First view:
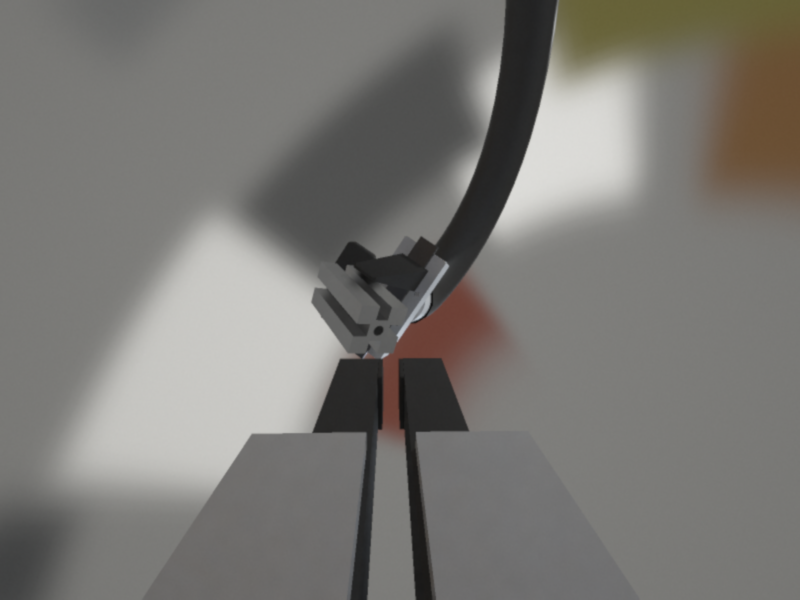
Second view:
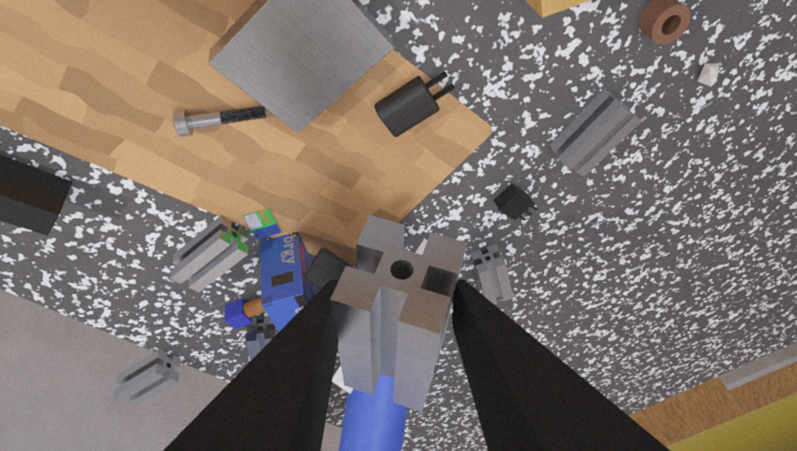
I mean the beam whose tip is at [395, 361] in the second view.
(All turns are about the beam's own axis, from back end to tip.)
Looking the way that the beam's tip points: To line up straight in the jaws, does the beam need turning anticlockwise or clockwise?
Anticlockwise
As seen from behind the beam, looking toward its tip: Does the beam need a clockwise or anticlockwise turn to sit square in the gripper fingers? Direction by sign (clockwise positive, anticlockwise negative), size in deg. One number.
-19.6
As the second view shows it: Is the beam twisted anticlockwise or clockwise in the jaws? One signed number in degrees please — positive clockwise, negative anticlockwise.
19.6
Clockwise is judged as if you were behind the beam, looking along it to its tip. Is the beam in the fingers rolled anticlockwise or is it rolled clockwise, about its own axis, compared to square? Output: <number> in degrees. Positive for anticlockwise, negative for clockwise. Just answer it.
-19.6
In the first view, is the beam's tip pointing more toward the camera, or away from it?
Toward
